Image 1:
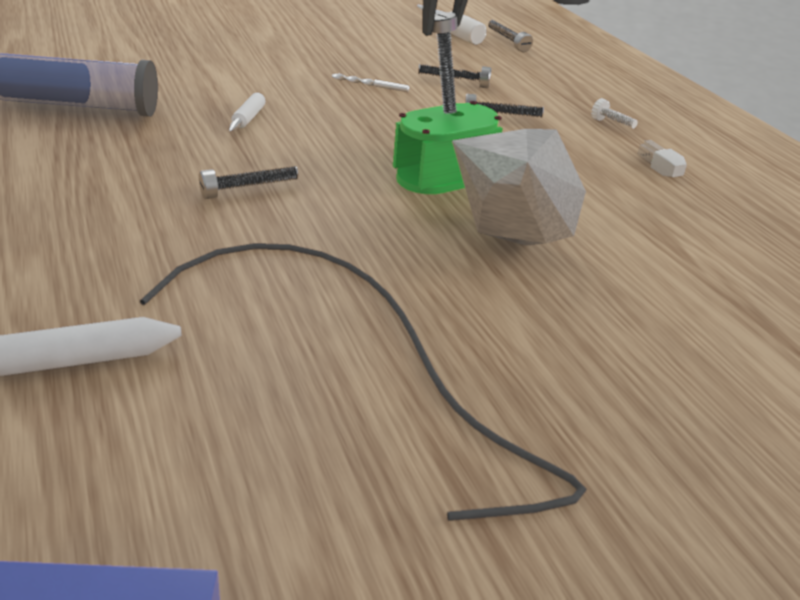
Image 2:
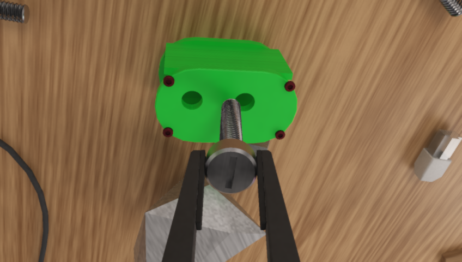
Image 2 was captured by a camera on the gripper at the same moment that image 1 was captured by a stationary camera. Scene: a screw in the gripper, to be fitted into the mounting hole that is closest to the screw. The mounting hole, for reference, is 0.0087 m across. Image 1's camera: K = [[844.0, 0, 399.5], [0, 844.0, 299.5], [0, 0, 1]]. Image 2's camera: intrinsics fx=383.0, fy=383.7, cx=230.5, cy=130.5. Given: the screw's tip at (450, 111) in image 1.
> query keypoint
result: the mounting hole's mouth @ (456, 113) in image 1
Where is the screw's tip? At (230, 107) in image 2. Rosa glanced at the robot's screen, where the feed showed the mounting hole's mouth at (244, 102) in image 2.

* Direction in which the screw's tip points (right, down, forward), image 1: [0.11, 0.85, 0.52]
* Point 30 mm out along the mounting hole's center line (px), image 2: (256, 143)
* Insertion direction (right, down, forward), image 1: [-0.07, 0.82, 0.57]
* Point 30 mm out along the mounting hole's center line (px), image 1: (462, 62)
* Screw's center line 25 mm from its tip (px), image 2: (230, 132)
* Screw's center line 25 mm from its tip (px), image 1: (446, 68)
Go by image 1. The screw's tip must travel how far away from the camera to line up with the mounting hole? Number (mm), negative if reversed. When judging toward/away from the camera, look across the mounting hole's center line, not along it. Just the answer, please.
4.5
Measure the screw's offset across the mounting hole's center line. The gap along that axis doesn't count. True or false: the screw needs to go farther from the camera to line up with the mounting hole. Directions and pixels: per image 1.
True
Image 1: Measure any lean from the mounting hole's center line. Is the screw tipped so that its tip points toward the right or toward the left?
Its tip points toward the right.
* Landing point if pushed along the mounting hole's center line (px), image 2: (230, 104)
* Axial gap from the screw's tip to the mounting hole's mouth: 2.4 mm
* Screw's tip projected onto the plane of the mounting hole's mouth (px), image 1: (449, 115)
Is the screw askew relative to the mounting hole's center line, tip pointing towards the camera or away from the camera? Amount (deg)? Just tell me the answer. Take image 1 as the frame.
2° towards
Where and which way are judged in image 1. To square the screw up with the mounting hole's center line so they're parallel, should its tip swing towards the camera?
No
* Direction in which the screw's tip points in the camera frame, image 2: [0.00, -0.41, 0.91]
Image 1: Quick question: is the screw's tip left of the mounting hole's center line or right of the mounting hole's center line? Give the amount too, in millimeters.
3.9 mm left
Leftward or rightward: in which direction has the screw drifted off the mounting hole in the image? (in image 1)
Leftward
